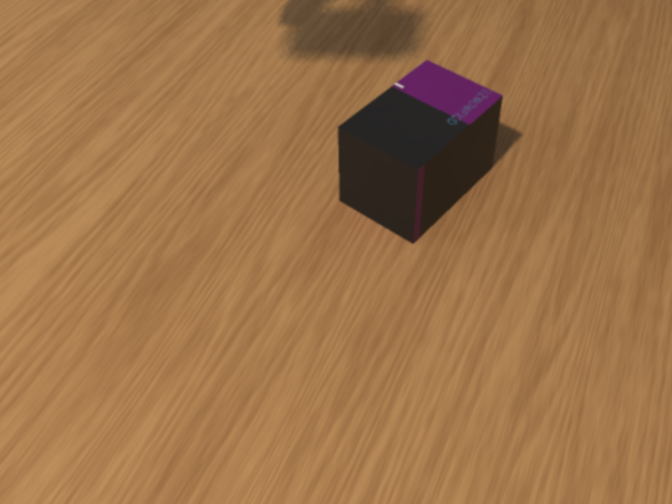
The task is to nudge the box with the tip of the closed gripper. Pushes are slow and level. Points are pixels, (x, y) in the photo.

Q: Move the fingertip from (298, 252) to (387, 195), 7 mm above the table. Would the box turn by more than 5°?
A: No
